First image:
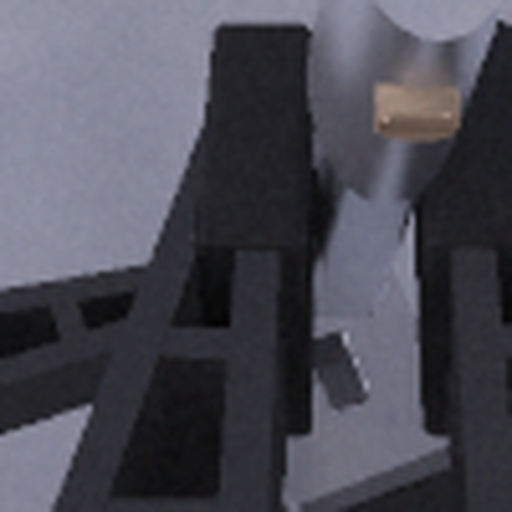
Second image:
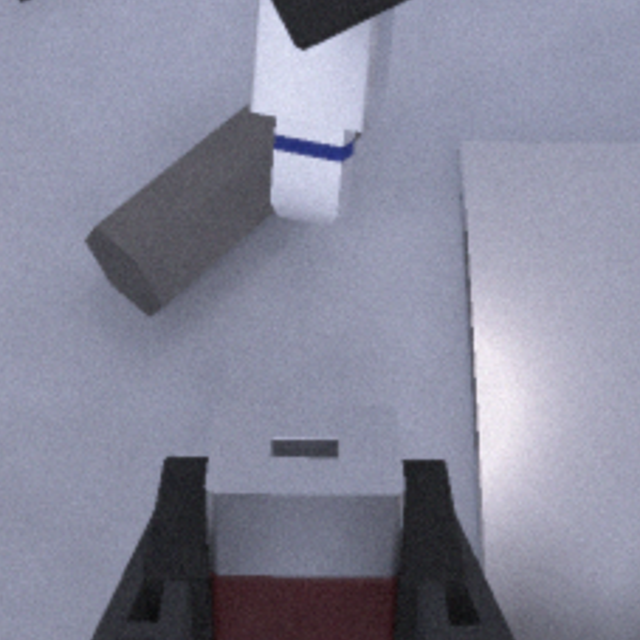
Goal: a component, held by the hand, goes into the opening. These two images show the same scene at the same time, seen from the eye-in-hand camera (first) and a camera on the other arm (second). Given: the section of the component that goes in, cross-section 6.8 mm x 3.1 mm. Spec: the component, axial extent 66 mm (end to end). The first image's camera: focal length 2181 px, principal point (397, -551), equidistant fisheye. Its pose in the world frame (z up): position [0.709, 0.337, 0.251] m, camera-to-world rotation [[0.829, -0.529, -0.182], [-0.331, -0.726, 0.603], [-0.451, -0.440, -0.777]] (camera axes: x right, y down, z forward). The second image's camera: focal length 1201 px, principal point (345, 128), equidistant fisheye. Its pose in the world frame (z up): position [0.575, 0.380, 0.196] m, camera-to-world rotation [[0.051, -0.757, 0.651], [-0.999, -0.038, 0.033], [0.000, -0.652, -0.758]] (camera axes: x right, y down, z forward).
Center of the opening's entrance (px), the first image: (337, 370)
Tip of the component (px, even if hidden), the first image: (330, 277)
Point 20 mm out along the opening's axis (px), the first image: (332, 303)
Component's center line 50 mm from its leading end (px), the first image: (399, 22)
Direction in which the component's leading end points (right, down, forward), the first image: [-0.10, 0.62, 0.78]
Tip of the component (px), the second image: (308, 217)
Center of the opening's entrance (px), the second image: (305, 447)
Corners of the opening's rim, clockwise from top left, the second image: (272, 437), (338, 438), (338, 456), (271, 455)
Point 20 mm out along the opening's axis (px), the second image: (307, 281)
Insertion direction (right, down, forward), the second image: [-0.02, 0.94, 0.35]
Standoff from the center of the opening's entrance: 27 mm
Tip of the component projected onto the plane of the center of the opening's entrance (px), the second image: (305, 447)
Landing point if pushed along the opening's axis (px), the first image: (336, 370)

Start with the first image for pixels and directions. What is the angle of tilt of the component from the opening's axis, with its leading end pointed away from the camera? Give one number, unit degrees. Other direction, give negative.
1.9

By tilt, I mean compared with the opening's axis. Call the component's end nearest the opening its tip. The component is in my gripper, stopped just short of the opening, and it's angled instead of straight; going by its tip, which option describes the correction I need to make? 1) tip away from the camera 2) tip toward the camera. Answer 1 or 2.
2

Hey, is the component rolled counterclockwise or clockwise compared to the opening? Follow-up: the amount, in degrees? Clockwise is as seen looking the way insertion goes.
Clockwise, 22.4°

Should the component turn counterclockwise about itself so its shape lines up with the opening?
Yes

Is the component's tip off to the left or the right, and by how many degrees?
The left, 5.5°

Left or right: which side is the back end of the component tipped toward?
Right
